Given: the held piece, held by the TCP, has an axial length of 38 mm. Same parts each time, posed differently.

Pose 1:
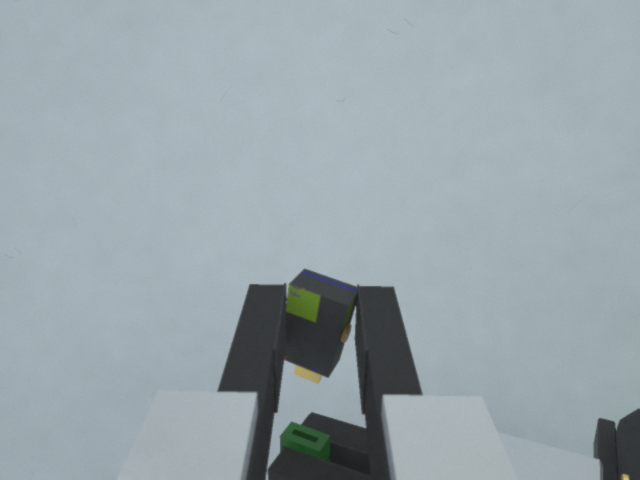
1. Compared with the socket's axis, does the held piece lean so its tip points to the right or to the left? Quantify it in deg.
left, 9 degrees
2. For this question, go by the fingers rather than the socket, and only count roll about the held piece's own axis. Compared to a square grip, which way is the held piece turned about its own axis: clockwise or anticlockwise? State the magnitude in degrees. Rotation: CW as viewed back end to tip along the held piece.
clockwise, 21 degrees
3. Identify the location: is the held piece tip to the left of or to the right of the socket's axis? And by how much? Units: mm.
right, 0.7 mm
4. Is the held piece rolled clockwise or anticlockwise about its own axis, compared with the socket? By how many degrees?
anticlockwise, 5 degrees
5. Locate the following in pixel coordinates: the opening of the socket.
(304, 435)
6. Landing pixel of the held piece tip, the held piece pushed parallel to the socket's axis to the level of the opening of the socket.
(307, 424)

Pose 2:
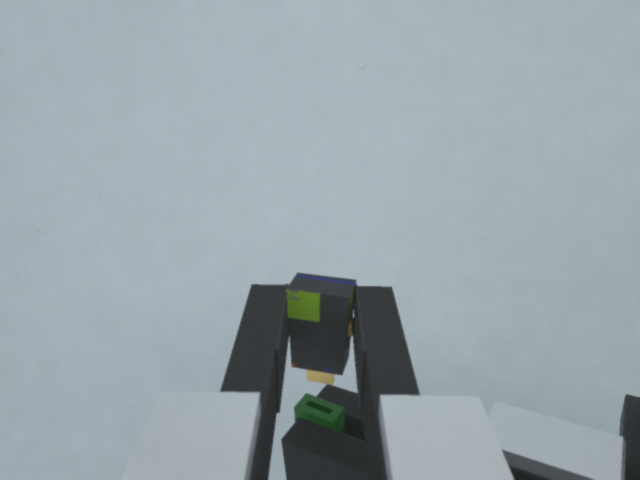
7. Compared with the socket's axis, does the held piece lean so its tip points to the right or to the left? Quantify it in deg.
left, 2 degrees
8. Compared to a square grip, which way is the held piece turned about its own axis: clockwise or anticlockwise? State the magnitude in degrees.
clockwise, 14 degrees
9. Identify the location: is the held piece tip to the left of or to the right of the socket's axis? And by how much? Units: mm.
right, 0.7 mm
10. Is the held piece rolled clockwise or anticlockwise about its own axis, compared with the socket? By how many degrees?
anticlockwise, 16 degrees
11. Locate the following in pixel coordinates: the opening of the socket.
(319, 407)
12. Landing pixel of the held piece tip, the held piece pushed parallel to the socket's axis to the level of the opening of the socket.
(321, 404)

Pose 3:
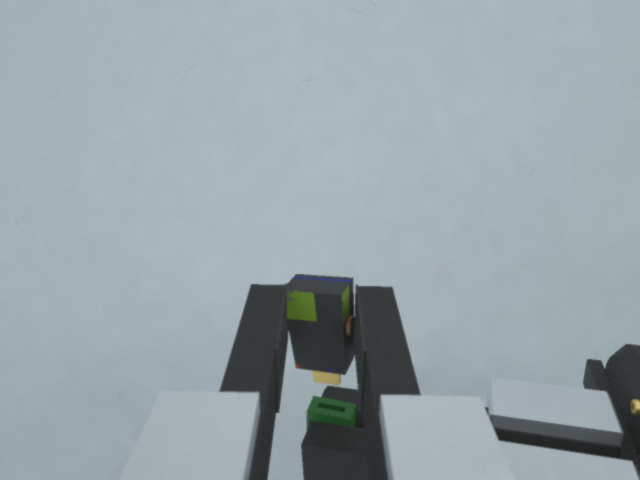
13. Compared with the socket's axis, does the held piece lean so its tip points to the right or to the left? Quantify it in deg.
right, 6 degrees
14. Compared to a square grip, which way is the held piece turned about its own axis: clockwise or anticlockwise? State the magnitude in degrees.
clockwise, 19 degrees
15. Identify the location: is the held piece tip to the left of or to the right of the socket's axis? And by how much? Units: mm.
left, 1.7 mm
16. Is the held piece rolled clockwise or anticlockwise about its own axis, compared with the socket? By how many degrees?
clockwise, 4 degrees
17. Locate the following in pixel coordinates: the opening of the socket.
(331, 407)
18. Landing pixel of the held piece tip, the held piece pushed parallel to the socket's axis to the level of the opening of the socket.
(326, 406)

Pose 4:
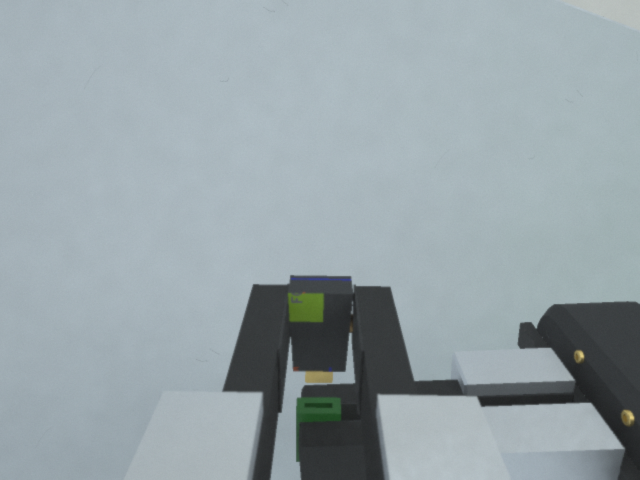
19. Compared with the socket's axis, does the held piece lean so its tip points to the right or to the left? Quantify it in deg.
0 degrees
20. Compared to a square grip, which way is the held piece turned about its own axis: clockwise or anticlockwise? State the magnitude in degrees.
anticlockwise, 1 degree
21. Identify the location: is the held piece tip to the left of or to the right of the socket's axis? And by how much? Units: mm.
0.0 mm
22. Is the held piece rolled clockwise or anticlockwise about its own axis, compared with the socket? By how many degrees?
0 degrees
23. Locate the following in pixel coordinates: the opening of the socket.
(318, 405)
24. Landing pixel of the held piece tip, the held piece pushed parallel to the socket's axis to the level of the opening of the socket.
(318, 405)

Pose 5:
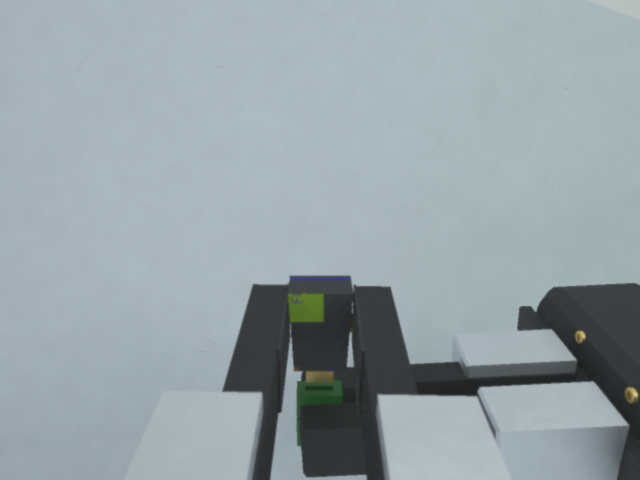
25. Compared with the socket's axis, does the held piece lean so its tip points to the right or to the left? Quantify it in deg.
0 degrees
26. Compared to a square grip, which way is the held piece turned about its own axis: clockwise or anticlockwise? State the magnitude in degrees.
anticlockwise, 1 degree
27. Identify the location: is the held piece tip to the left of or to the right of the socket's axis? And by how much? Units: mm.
right, 0.1 mm
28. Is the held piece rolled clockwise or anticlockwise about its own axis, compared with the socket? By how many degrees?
0 degrees
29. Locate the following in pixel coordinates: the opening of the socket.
(319, 388)
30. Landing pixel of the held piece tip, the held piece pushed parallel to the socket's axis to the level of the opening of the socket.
(319, 388)

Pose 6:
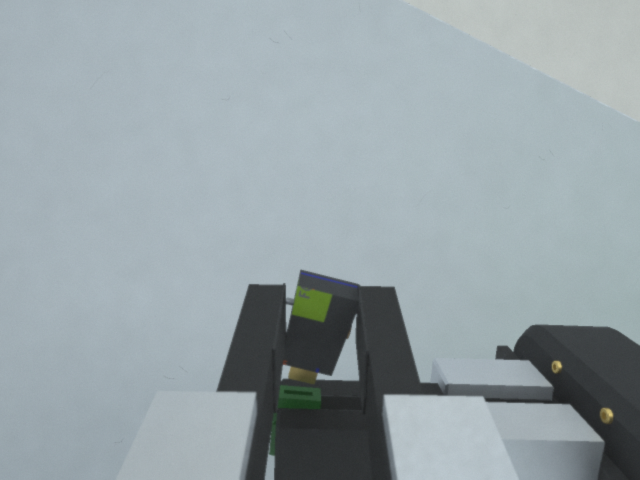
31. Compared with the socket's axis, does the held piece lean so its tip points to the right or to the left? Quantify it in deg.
left, 9 degrees
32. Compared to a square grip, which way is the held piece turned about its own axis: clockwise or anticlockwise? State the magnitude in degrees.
clockwise, 1 degree
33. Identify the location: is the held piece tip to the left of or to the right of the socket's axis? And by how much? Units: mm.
right, 0.6 mm
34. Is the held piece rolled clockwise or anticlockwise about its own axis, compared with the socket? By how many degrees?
clockwise, 2 degrees
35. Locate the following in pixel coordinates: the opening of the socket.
(298, 392)
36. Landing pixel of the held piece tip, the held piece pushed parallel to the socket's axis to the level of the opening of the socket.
(300, 391)

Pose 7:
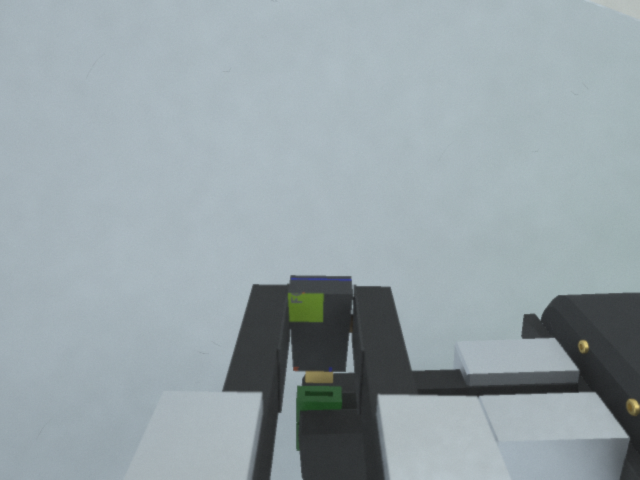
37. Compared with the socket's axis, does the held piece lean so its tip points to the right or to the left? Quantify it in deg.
0 degrees
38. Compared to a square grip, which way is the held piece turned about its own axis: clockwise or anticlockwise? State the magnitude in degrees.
0 degrees
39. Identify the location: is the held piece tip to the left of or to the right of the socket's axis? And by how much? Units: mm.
0.0 mm
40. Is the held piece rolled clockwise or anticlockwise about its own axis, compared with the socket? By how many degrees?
0 degrees
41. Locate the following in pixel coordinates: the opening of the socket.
(319, 393)
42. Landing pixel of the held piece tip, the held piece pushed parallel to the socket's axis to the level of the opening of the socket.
(319, 393)

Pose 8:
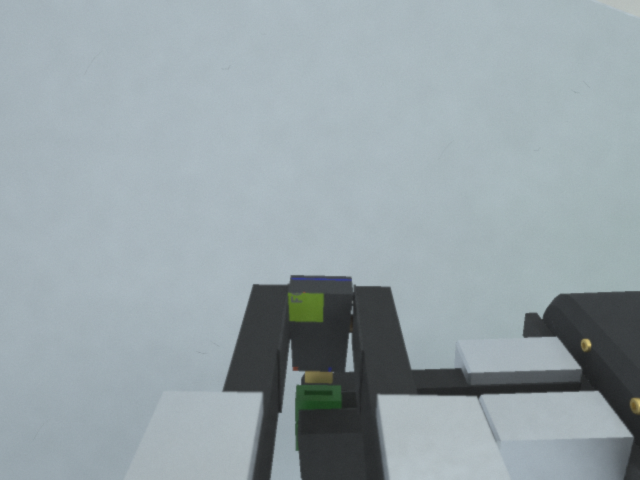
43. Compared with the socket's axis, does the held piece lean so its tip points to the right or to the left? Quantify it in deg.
0 degrees
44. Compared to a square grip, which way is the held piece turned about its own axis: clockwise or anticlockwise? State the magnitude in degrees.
0 degrees
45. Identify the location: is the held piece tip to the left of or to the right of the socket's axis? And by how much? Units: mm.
0.0 mm
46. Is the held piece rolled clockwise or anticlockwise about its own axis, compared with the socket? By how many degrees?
0 degrees
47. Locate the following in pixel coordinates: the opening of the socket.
(318, 392)
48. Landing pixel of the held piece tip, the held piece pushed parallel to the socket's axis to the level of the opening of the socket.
(318, 389)
